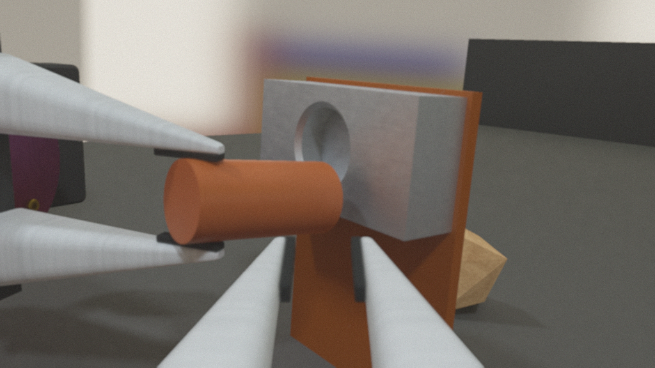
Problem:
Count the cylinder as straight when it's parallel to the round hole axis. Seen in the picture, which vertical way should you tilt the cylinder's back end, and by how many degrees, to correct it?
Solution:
Down, 4°
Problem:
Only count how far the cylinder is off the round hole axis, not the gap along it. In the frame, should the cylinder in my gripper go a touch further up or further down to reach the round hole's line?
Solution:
up
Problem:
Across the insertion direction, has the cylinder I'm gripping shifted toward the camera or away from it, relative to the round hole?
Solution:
It has shifted toward the camera.
